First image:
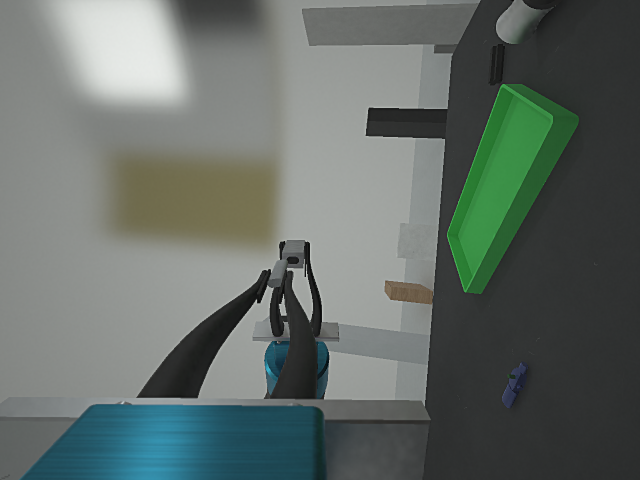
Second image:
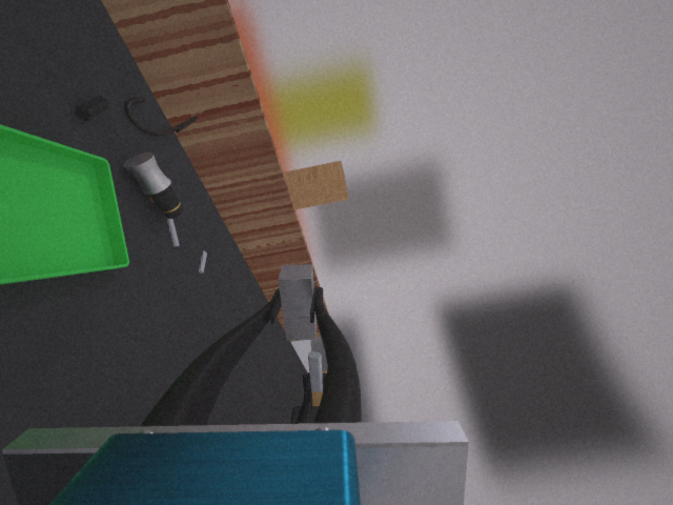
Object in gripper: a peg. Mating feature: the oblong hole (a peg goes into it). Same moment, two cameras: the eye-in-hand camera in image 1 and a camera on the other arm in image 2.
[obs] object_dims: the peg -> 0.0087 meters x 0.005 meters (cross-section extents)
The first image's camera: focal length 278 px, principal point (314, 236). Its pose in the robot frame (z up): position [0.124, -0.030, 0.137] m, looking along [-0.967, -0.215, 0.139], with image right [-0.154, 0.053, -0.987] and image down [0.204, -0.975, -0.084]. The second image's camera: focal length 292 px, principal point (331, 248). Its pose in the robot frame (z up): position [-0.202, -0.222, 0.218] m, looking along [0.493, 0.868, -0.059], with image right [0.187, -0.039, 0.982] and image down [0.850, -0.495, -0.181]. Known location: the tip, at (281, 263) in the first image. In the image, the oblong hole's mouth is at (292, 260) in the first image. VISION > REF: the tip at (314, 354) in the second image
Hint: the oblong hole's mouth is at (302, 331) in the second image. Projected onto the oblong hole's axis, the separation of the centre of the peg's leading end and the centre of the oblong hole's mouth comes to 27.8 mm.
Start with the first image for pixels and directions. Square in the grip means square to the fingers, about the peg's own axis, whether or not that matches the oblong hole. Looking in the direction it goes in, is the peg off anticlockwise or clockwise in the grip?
anticlockwise
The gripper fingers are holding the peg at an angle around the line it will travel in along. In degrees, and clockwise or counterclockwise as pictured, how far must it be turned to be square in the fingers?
10 degrees, clockwise
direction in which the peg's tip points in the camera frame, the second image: [-0.02, -0.87, -0.49]
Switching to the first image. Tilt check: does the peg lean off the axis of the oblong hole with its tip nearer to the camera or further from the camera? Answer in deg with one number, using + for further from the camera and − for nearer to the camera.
0
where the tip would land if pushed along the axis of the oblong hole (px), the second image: (311, 323)
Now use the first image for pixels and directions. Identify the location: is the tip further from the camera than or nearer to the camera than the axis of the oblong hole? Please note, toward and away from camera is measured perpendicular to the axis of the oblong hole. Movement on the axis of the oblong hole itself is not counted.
nearer
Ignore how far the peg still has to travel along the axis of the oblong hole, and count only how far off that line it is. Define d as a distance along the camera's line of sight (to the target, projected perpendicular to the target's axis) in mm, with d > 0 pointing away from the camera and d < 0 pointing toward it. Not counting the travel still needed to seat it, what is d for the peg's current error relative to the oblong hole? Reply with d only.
-5
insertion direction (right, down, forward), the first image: [-0.01, -0.22, 0.98]
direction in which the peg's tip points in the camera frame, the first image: [-0.01, -0.22, 0.98]
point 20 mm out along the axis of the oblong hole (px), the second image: (304, 355)
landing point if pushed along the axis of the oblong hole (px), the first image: (285, 252)
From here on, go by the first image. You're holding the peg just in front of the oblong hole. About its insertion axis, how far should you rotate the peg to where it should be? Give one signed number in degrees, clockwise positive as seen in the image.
+10°
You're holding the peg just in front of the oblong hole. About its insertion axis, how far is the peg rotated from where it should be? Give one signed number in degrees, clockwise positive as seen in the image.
-10°
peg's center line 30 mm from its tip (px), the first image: (276, 279)
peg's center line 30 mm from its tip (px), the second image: (316, 384)
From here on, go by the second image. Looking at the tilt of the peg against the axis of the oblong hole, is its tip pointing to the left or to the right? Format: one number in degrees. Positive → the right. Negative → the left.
0
